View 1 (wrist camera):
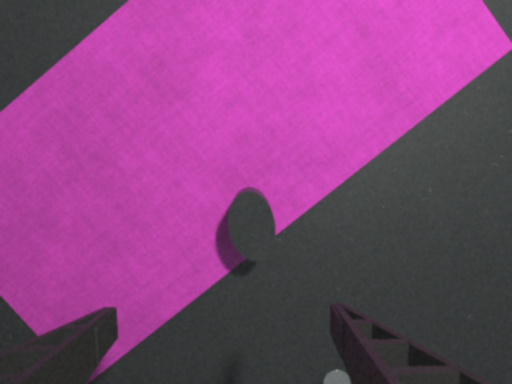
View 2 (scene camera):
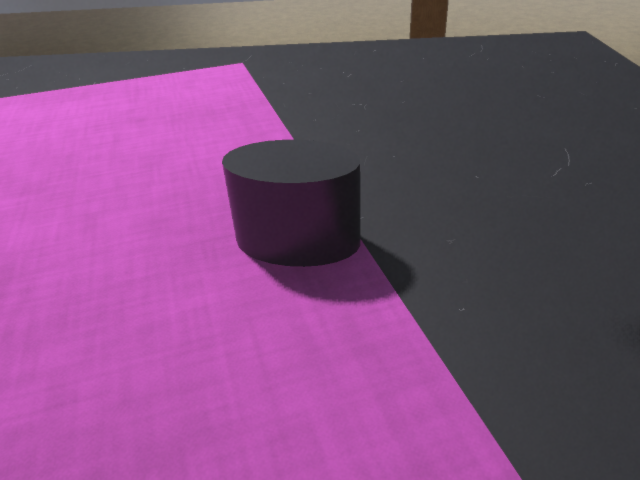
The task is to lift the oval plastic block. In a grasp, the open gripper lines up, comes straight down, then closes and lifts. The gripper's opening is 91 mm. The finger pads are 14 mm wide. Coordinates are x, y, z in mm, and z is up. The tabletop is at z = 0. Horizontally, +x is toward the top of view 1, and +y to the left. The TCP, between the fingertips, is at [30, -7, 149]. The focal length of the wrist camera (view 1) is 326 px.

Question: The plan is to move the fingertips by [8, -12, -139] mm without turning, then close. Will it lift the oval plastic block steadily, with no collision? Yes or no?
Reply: Yes
